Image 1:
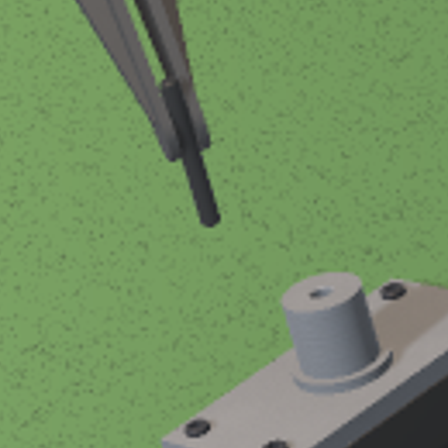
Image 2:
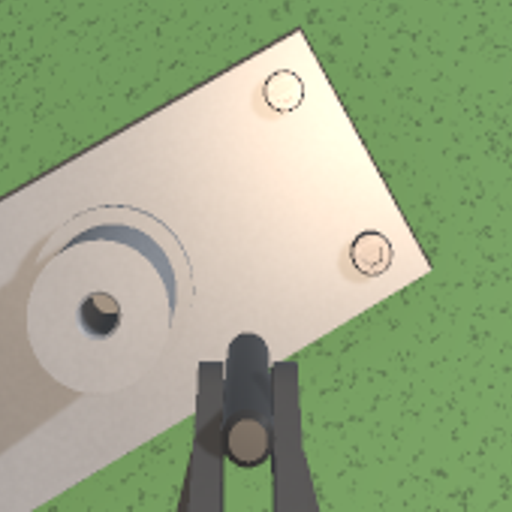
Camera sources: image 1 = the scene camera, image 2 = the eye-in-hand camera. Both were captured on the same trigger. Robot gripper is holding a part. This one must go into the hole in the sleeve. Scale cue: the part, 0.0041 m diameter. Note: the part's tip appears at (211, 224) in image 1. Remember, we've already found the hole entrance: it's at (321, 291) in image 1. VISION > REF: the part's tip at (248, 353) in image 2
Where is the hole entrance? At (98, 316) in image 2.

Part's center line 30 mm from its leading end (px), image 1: (171, 90)
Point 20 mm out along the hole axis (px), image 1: (295, 205)
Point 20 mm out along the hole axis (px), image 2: (77, 351)
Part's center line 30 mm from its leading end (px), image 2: (248, 432)
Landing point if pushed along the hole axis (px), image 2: (248, 313)
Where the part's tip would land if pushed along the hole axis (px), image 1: (241, 321)
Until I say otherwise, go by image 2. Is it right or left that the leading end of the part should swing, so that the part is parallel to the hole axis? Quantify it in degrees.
0°
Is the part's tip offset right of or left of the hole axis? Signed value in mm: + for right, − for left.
16.7
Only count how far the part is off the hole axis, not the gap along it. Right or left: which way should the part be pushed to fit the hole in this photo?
It should be pushed to the left.
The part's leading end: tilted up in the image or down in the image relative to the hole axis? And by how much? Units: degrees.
0°
